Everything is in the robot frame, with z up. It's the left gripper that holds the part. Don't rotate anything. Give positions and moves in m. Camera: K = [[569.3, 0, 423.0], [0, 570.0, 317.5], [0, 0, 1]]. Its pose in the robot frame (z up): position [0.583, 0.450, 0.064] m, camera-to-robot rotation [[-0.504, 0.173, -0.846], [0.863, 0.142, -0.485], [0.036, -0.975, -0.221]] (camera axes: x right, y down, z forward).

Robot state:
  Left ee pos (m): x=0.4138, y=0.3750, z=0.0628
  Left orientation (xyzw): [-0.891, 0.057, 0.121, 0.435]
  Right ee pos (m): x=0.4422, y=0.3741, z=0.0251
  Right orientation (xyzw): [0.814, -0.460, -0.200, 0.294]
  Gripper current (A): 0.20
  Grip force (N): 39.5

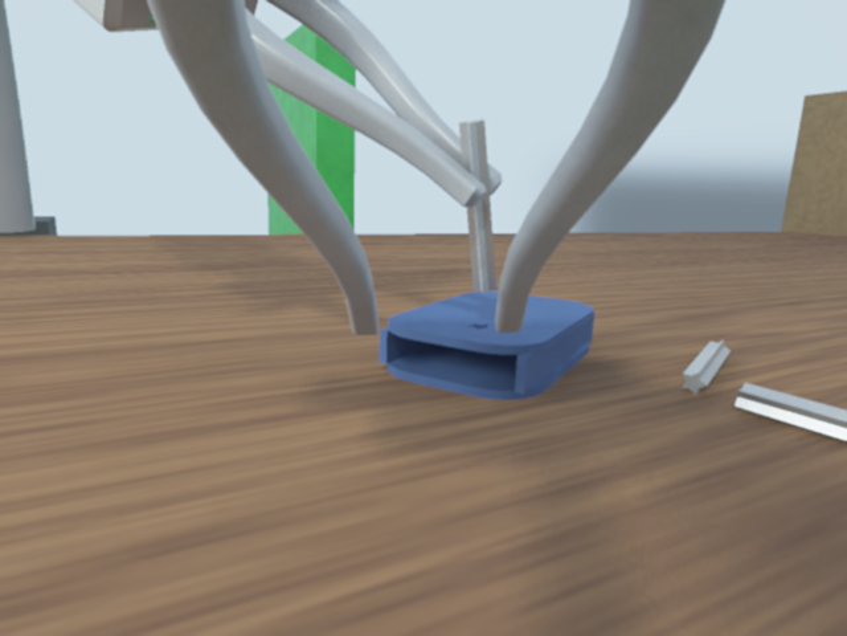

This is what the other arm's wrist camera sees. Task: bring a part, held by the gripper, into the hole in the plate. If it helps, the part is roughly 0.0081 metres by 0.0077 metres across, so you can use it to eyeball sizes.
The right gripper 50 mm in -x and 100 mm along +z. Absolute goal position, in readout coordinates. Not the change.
x=0.3922, y=0.3741, z=0.1251
